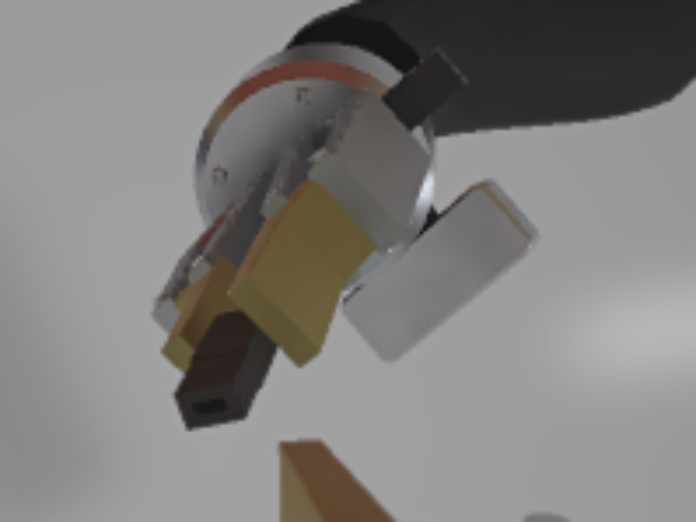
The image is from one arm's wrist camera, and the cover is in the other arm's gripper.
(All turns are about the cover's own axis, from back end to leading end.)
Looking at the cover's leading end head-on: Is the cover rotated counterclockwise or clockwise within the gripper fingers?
Clockwise

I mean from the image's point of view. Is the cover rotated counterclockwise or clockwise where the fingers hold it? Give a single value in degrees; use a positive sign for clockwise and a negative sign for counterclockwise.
25
